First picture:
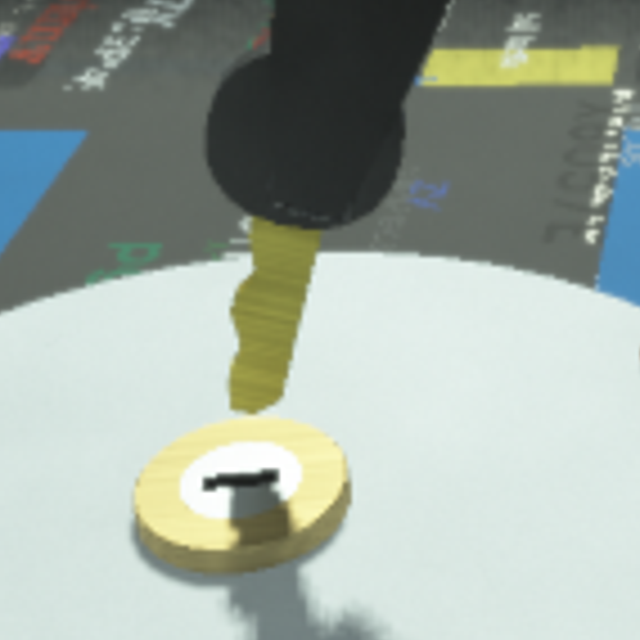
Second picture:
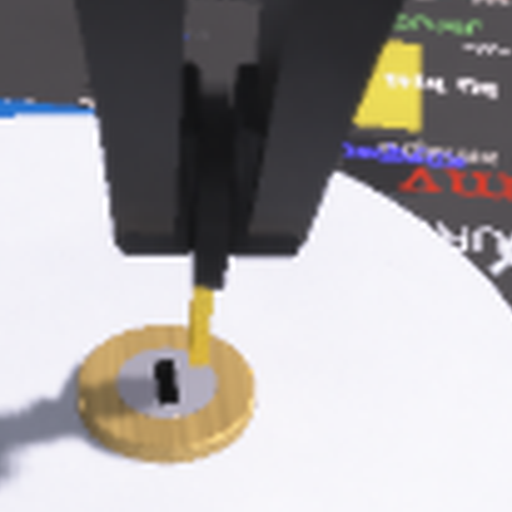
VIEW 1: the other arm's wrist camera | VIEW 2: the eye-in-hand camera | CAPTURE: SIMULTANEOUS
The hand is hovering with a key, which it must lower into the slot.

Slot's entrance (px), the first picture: (240, 479)
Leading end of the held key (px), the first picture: (242, 406)
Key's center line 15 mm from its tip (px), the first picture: (266, 306)
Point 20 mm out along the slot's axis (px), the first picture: (217, 342)
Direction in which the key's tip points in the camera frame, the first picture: [-0.21, 0.88, 0.43]
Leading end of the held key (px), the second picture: (196, 348)
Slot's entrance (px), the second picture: (166, 382)
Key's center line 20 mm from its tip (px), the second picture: (202, 274)
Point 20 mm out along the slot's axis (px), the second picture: (169, 278)
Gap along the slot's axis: 0.008 m
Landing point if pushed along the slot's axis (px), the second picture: (195, 386)
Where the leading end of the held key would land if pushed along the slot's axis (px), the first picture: (251, 458)

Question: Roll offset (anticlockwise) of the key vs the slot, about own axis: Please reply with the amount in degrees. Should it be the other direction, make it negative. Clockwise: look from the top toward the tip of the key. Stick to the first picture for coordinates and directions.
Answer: -5

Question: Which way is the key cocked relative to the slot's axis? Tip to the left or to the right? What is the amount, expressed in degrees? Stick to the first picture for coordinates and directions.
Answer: Left, 18°

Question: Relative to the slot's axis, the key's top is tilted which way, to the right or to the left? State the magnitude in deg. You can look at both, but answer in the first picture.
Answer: Right, 18°

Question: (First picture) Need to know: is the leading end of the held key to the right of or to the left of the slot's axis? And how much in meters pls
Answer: Right, 0.002 m

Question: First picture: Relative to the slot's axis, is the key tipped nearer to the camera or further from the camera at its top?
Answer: Nearer

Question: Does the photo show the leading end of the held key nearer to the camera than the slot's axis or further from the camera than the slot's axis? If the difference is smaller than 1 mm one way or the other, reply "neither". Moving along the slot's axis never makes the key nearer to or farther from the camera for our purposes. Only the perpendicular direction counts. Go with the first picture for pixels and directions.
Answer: Further

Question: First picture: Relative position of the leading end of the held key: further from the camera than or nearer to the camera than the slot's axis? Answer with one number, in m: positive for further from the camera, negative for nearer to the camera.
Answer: 0.004

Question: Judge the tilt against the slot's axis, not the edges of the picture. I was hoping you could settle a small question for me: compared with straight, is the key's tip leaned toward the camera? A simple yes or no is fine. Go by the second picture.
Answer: No

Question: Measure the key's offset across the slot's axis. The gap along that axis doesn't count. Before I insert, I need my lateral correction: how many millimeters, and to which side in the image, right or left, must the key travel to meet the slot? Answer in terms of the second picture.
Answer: 4 mm, left

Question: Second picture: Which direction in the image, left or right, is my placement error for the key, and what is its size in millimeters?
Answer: Right, 4 mm
